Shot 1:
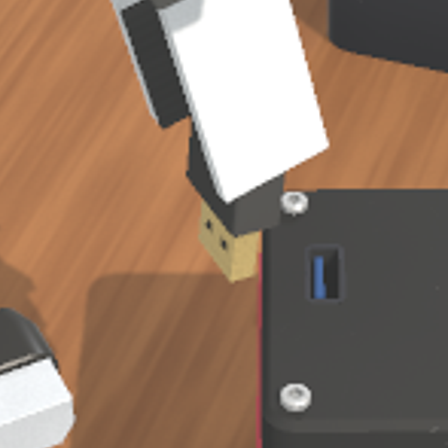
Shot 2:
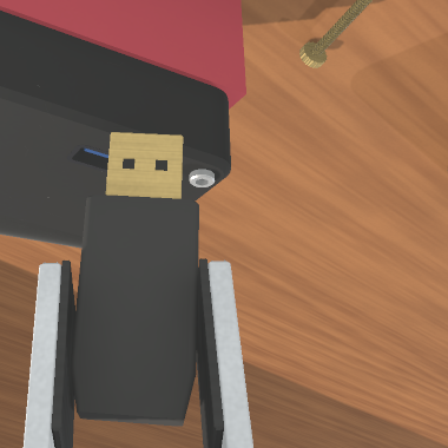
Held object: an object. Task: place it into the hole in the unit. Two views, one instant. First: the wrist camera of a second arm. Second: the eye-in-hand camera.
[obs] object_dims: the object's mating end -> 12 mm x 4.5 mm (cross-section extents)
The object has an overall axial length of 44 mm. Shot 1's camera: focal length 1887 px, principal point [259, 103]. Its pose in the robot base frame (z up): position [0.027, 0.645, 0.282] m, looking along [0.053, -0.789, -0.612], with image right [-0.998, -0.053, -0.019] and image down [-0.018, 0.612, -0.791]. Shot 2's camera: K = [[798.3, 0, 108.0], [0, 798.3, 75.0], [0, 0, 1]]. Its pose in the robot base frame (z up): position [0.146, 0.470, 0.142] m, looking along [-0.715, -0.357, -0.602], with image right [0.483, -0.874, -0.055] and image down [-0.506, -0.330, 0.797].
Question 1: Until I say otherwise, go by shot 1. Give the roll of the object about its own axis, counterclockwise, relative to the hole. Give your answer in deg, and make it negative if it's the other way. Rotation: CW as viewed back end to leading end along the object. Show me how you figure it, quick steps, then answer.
Across its leading end, its midline runs from [213, 261] to [237, 254]
Matched to the hole, that would run from [212, 256] to [239, 258]
So it's rolled about 29° counterclockwise
Answer: 29

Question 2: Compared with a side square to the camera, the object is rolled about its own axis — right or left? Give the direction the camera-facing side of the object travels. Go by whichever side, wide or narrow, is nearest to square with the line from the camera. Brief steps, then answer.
Across its leading end, its midline runs from [213, 261] to [237, 254]
Square to the camera, that would run from [212, 256] to [239, 259]
So it's rolled about 31° right
Answer: right

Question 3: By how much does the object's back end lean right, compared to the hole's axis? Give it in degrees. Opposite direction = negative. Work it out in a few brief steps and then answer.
Leading end at [225, 257]
10 mm back along its center line: [230, 211]
If it were straight, that would be at [223, 212]
The difference has a component of 6.8 px right
At about 6.12 px/mm, that's 6.8 / 6.12 = 1.1 mm
Its back end leans asin(1.1 / 10) = 6° that way, so its leading end points left
Answer: 6
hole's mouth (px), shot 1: [324, 273]
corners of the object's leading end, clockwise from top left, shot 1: [197, 239], [221, 232], [254, 276], [230, 283]
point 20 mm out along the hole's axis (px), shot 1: [325, 182]
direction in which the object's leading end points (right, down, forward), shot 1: [-0.09, 0.81, 0.59]
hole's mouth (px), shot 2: [106, 162]
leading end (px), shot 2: [146, 138]
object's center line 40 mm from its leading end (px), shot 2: [132, 392]
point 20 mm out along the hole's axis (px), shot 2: [100, 263]
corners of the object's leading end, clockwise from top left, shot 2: [110, 131], [183, 134], [182, 146], [111, 143]
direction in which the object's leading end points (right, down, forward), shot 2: [0.08, -0.86, 0.51]
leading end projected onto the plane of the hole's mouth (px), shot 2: [147, 118]
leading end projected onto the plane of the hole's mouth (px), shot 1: [226, 275]
